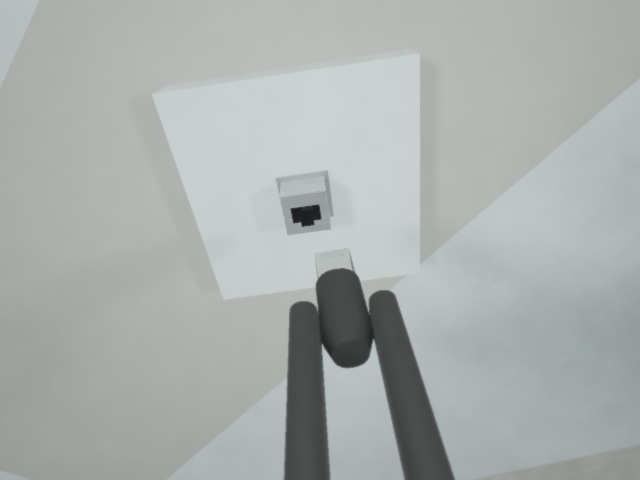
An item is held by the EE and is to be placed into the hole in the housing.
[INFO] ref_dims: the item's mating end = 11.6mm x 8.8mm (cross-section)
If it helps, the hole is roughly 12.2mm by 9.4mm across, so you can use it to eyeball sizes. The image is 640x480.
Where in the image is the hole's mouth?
(306, 214)
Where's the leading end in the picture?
(332, 258)
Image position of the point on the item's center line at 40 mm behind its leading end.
(350, 348)
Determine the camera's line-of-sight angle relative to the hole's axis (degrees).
27 degrees
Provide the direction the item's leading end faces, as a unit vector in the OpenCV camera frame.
[-0.09, -0.54, 0.84]
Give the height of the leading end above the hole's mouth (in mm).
36.4 mm
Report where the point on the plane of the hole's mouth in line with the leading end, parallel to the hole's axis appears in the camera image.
(326, 210)
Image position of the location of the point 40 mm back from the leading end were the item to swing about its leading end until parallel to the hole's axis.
(343, 347)
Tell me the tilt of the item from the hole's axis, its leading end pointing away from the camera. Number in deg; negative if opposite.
-1
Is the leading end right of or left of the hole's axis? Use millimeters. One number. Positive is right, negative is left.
8.6
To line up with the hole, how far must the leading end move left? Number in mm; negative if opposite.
8.6
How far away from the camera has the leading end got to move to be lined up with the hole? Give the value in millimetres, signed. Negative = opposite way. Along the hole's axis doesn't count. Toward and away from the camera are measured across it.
1.0
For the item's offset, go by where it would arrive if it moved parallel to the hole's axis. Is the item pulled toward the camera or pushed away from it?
pulled
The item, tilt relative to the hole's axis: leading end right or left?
left
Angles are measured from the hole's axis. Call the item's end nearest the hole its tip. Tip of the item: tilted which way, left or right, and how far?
2° to the left
